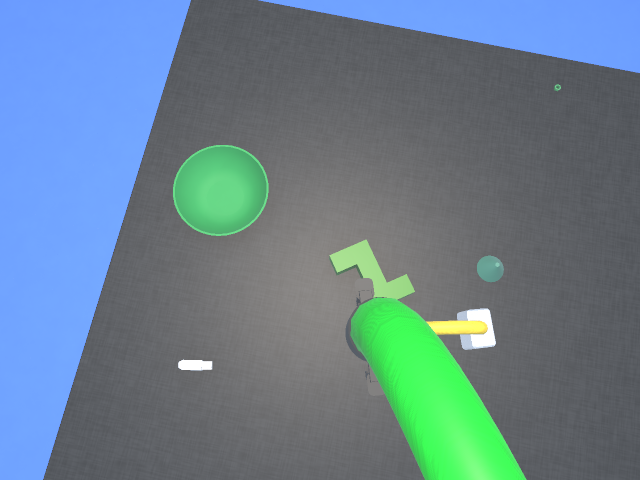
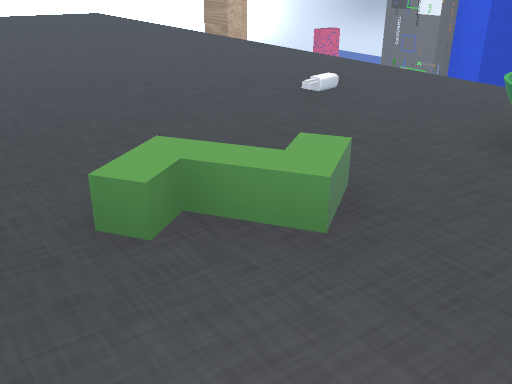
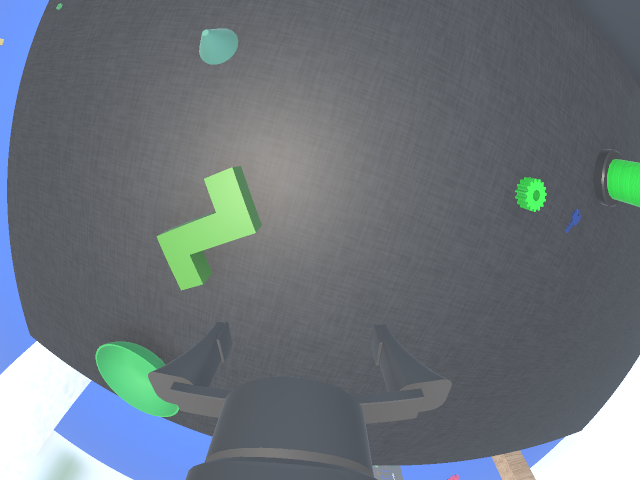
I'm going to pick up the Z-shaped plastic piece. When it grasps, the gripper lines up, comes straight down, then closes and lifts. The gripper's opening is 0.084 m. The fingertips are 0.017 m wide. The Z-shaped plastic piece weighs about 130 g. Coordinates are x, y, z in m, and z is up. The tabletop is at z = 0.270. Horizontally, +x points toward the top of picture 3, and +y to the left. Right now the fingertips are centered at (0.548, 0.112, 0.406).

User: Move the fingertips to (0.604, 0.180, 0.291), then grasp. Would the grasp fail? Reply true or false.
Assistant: false

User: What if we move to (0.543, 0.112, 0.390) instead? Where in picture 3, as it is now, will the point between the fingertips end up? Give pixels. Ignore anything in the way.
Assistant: (301, 328)

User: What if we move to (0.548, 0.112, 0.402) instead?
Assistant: (300, 332)

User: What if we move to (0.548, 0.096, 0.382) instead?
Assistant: (326, 314)

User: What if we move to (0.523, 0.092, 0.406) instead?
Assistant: (332, 367)
